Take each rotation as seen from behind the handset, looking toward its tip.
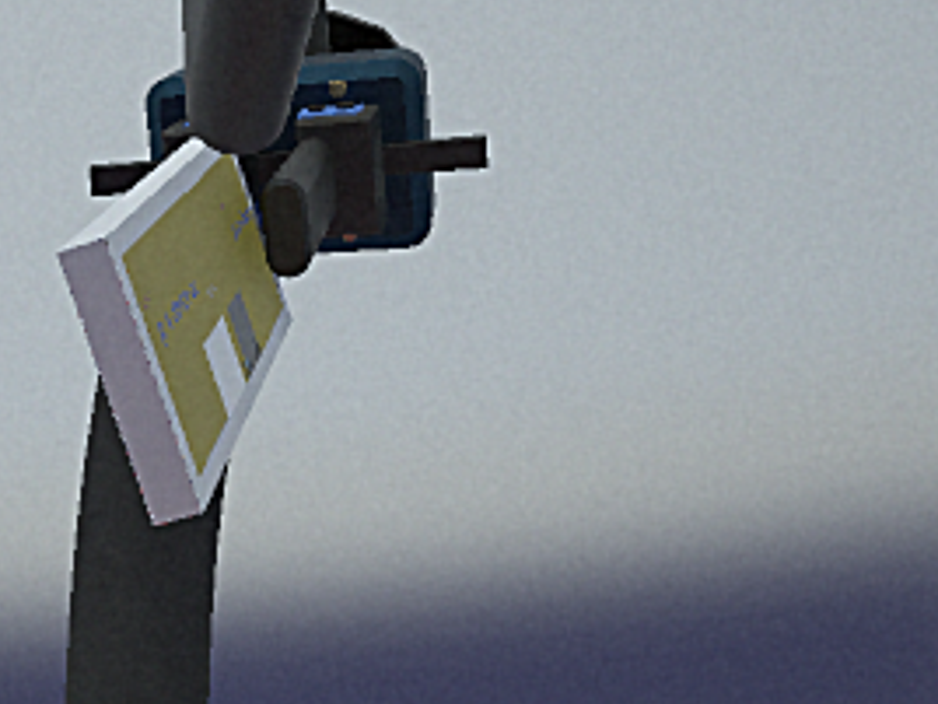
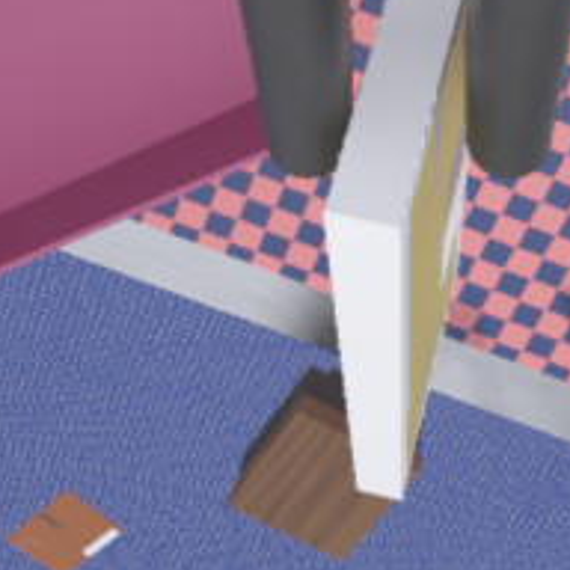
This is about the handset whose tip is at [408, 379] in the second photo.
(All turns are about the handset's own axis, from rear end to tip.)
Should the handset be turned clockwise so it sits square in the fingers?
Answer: no
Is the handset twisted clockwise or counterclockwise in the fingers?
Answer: clockwise
